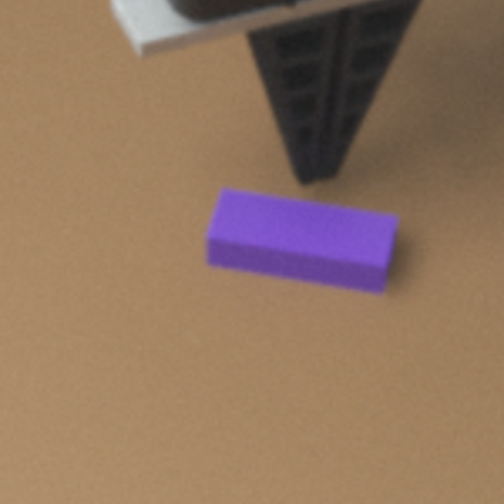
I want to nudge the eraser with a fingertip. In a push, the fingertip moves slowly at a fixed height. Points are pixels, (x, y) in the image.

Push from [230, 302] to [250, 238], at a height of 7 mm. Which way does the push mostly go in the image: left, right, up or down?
up

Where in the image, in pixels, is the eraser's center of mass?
[302, 241]

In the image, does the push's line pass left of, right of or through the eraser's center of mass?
Left of it

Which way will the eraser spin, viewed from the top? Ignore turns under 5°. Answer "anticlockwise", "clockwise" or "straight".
clockwise
